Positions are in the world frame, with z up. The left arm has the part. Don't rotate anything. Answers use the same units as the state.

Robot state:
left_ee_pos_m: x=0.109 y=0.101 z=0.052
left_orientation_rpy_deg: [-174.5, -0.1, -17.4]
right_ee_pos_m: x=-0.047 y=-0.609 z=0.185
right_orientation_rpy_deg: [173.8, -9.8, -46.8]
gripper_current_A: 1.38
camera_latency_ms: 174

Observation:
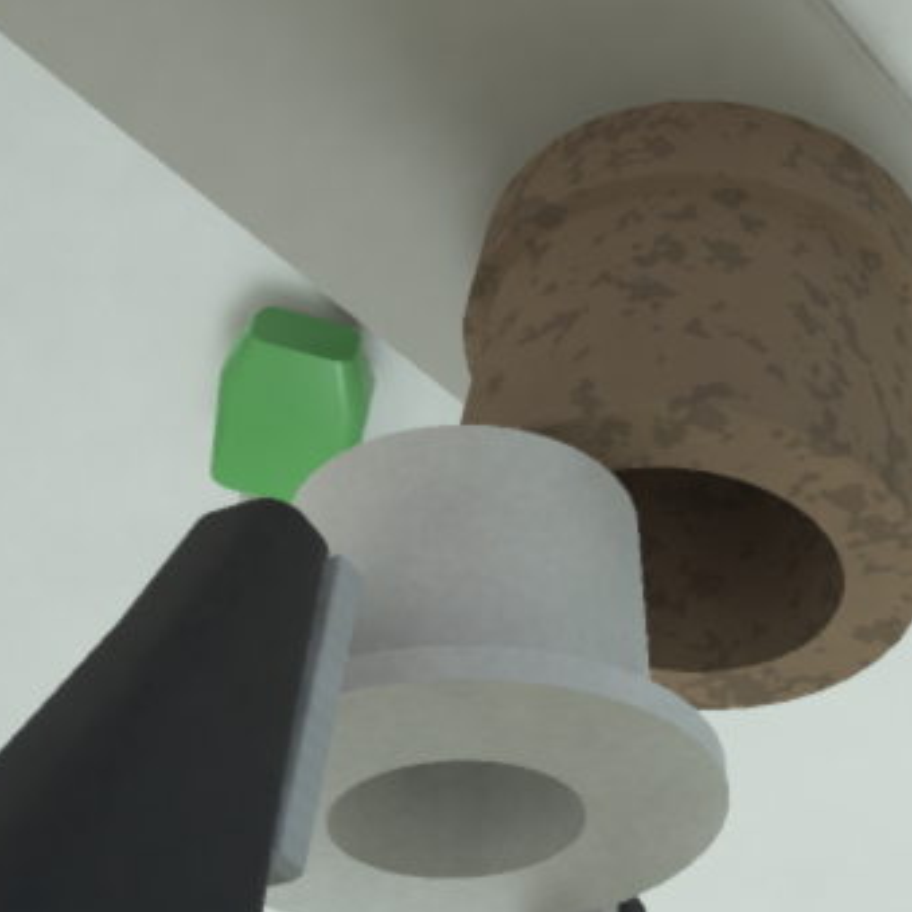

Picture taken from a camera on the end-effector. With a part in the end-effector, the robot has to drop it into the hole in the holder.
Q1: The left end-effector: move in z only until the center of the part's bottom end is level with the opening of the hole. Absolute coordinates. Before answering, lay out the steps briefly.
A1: Now at x=0.109 y=0.101 z=0.052
Move by x=0.000 y=0.000 z=-0.004
x: 0.109 + 0.000 = 0.109
y: 0.101 + 0.000 = 0.101
z: 0.052 - 0.004 = 0.048
Answer: x=0.109 y=0.101 z=0.048

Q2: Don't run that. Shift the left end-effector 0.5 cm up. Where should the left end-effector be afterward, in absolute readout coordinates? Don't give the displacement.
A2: x=0.109 y=0.101 z=0.057
